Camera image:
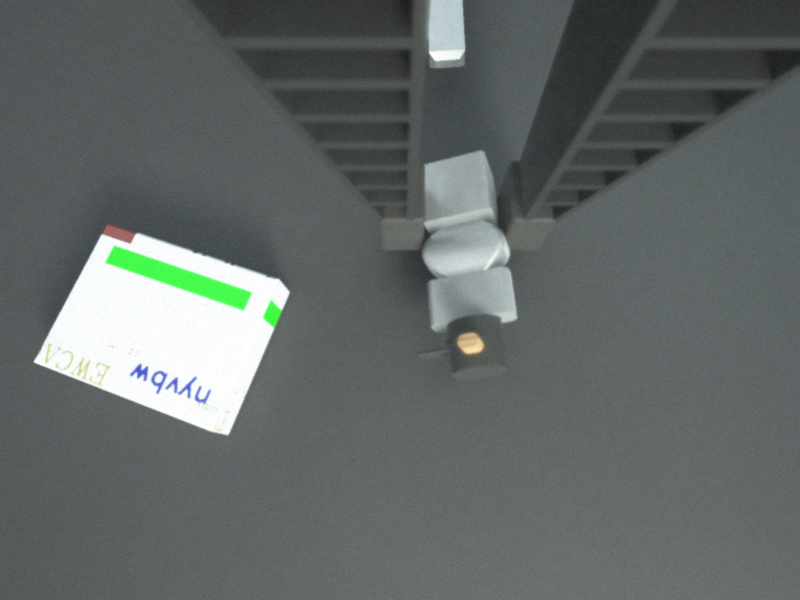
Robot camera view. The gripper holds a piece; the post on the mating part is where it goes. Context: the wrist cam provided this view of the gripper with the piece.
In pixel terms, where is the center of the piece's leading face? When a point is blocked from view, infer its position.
(456, 171)
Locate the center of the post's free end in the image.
(447, 63)
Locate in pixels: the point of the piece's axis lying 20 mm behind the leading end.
(465, 246)
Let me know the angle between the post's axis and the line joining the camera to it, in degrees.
51°
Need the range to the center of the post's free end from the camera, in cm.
16.1 cm
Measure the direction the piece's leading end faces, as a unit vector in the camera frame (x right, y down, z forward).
[-0.06, -0.92, 0.39]
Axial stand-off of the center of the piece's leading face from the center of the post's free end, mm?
30 mm
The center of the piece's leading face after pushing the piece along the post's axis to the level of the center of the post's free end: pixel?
(451, 65)
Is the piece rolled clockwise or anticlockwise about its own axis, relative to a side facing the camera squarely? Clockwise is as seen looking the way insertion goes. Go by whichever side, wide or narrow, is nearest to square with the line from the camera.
Anticlockwise
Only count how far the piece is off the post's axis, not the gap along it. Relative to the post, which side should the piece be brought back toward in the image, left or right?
Left
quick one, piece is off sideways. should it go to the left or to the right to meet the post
to the left
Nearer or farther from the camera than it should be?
farther
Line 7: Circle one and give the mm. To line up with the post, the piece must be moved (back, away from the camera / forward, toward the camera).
Forward, toward the camera, 1 mm
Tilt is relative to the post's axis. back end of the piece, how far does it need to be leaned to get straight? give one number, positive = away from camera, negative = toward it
+5°
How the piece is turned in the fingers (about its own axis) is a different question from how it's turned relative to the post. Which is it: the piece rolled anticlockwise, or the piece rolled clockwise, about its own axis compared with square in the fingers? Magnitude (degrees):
Anticlockwise, 19°
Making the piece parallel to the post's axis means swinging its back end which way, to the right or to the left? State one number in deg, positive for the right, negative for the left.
-3
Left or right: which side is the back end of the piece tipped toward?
Right
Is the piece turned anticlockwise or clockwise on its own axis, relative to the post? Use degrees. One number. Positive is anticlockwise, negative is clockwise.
15
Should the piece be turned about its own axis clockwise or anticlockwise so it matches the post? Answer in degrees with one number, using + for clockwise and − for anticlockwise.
15
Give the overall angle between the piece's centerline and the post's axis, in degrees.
6°
